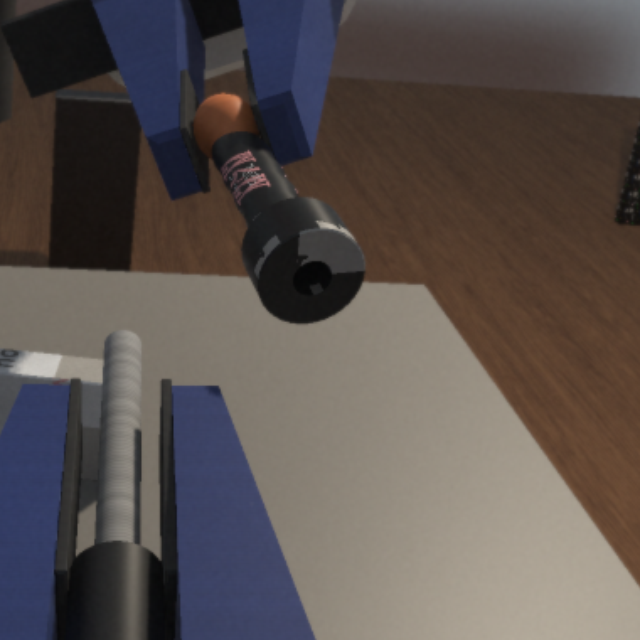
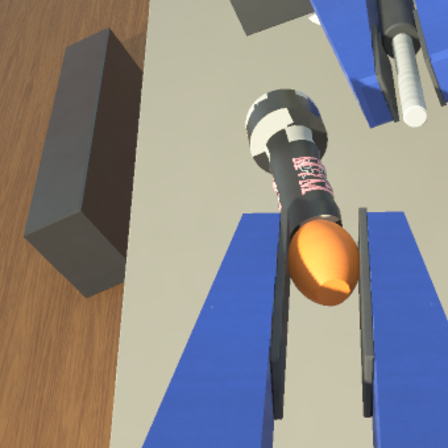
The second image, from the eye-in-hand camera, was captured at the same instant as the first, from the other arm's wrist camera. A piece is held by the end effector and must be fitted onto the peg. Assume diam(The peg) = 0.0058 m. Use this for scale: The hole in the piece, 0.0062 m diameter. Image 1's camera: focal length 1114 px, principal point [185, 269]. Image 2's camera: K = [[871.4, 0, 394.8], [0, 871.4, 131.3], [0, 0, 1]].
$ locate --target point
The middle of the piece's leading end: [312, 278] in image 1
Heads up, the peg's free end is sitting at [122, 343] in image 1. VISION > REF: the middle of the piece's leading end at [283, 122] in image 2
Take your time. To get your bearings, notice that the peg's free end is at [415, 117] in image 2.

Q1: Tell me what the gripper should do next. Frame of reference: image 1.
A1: Swing the piece's tail end 10.2 degrees to the right, pivoting on its leading end. Move the piece 30.1 mm to the left and 7.4 mm further from the camera. Then push it straight on.
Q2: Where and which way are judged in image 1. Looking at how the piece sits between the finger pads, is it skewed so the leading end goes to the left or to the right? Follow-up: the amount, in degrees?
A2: right, 10.1 degrees
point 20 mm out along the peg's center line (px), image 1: [124, 272]
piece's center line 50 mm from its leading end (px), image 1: [233, 141]
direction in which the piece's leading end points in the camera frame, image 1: [0.20, 0.51, -0.83]
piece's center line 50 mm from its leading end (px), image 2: [318, 243]
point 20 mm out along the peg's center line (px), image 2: [423, 160]
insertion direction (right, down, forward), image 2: [-0.06, -0.48, 0.88]
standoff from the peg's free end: 2.3 mm
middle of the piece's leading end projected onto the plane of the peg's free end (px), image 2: [283, 117]
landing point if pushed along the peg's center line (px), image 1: [314, 286]
